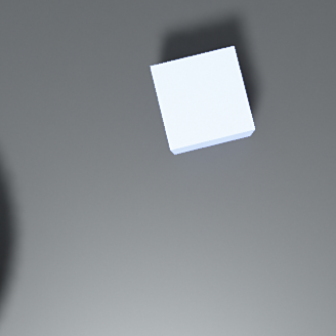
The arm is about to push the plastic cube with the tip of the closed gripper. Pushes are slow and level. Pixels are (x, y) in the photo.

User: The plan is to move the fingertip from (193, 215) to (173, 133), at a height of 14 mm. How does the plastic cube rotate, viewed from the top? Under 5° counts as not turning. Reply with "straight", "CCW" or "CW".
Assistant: CW
